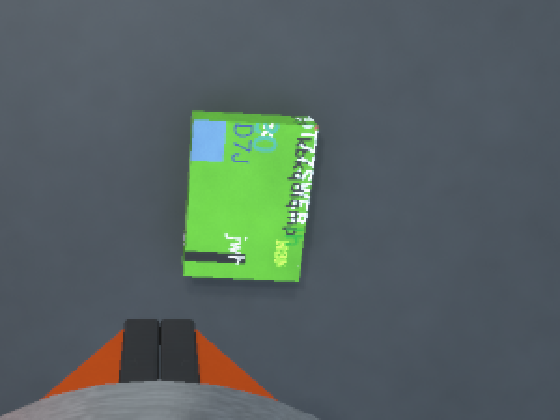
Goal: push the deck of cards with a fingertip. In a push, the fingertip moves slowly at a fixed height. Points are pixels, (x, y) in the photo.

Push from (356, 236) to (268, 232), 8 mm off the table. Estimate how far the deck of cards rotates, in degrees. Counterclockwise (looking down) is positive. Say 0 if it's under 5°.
-22
